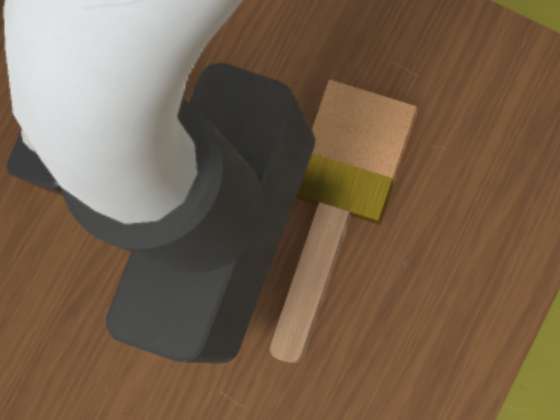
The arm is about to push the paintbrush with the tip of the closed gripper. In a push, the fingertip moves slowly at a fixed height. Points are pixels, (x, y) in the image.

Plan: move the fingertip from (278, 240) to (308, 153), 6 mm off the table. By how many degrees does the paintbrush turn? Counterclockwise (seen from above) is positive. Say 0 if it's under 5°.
-18
